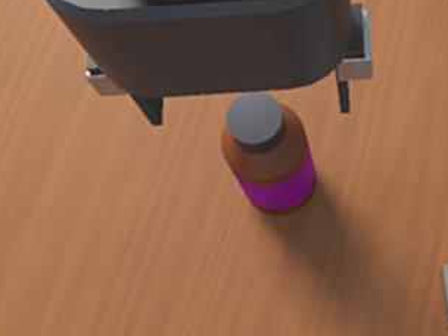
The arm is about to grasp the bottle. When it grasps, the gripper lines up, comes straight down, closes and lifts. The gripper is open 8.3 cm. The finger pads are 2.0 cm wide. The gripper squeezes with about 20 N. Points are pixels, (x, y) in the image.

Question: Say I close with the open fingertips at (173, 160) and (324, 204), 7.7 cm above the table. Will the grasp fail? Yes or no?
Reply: Yes
